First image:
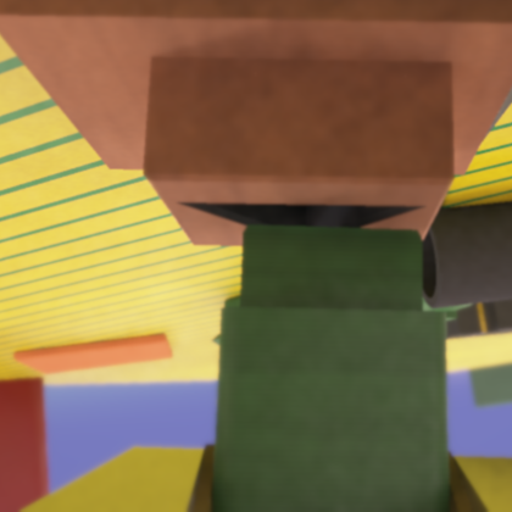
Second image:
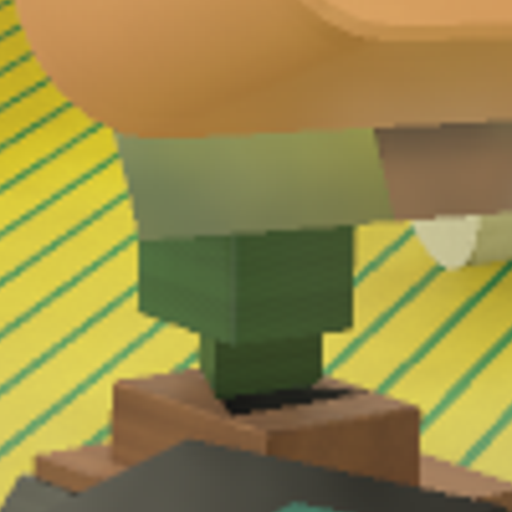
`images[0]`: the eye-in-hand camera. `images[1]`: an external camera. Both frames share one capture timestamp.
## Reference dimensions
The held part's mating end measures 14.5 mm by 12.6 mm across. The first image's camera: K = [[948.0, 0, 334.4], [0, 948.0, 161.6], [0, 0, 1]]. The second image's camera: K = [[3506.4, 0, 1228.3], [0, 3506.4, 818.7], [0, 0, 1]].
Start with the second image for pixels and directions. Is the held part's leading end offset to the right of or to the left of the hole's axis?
Left
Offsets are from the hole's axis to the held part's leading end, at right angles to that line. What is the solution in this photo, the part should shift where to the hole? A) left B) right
B
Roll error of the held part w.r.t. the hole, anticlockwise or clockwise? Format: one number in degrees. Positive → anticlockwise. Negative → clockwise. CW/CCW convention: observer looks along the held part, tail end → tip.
-3
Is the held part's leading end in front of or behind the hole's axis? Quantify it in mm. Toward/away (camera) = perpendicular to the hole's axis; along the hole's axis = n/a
0.7 mm in front
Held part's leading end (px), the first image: [329, 236]
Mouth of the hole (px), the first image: [302, 219]
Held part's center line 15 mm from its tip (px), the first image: [326, 418]
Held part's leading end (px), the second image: [244, 383]
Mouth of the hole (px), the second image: [267, 392]
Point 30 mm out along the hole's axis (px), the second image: [272, 125]
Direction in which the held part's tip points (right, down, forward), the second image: [-0.11, 0.93, 0.34]
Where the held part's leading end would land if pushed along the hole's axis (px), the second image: [244, 393]
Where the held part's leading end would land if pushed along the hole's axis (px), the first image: [329, 223]
